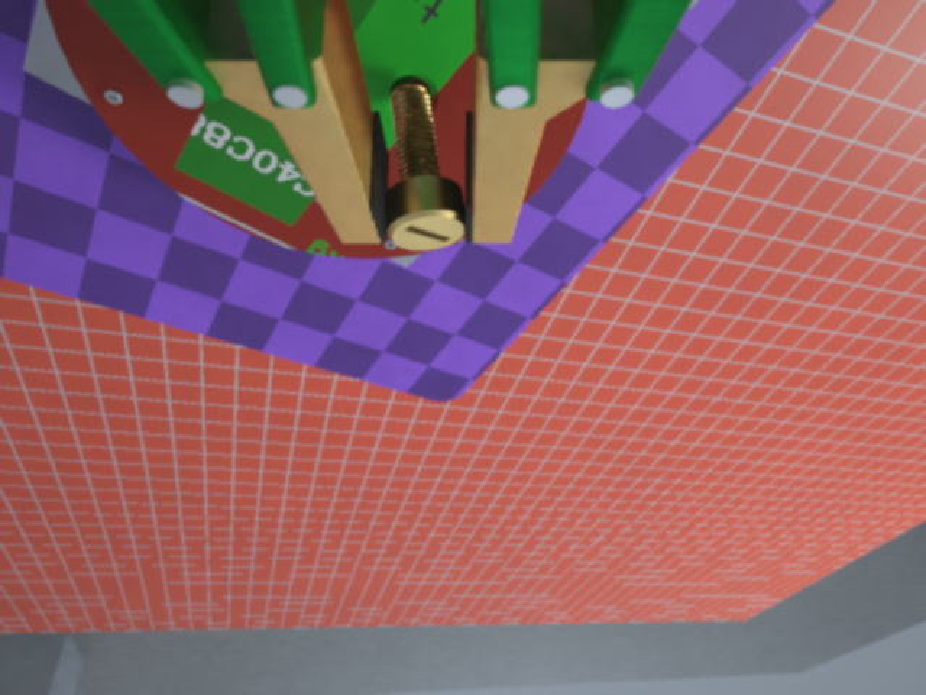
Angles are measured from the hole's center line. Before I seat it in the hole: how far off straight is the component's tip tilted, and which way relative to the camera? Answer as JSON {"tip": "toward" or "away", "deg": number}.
{"tip": "toward", "deg": 17}
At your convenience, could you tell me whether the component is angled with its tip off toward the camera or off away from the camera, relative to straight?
Toward
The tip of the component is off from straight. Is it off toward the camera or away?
toward
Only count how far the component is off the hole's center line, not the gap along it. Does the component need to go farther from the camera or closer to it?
Farther from the camera, by 1.9 mm.
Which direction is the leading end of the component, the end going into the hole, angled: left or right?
left
